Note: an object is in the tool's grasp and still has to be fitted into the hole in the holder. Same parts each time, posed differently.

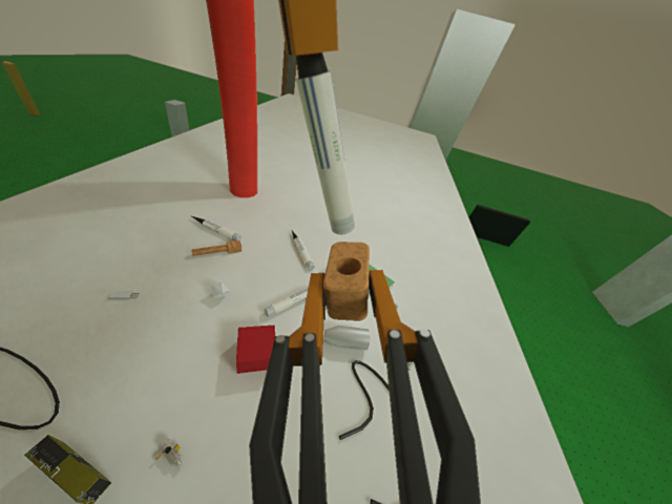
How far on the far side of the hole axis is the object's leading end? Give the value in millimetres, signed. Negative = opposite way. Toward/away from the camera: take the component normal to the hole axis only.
+6
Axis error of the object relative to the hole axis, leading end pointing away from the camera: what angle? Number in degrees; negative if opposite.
+1
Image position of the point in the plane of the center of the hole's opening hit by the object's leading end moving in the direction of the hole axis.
(345, 260)
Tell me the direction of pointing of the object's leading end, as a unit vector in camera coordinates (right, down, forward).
[0.19, 0.74, 0.64]

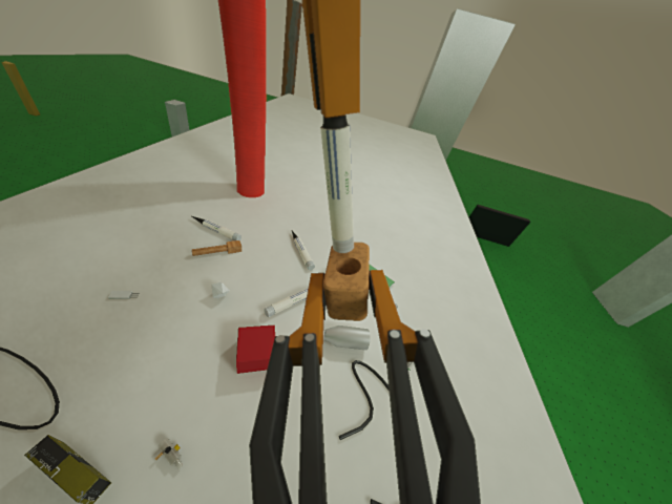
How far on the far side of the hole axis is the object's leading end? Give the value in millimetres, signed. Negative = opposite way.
+17
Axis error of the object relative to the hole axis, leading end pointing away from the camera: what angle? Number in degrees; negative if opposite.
+1
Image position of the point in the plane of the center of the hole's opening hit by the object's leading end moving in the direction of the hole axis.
(343, 250)
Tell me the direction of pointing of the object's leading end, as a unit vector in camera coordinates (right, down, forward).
[0.08, 0.76, 0.65]

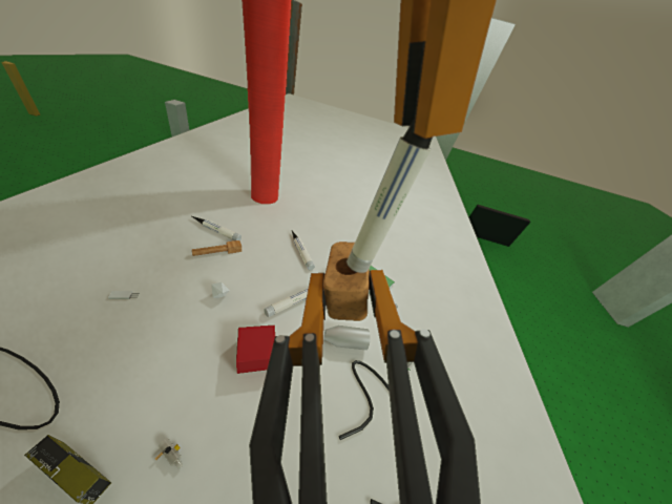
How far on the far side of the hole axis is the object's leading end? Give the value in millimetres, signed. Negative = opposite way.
-2
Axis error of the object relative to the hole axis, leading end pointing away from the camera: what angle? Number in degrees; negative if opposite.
0
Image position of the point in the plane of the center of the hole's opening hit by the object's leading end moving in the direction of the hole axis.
(357, 267)
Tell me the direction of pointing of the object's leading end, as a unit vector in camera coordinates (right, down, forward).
[-0.27, 0.73, 0.63]
